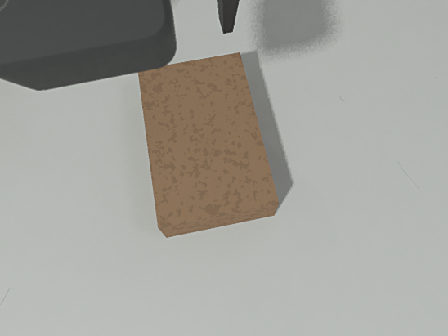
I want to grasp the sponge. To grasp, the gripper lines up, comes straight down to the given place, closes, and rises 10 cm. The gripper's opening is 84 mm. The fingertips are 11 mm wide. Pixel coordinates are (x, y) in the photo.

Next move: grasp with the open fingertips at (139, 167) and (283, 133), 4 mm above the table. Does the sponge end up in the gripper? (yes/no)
yes
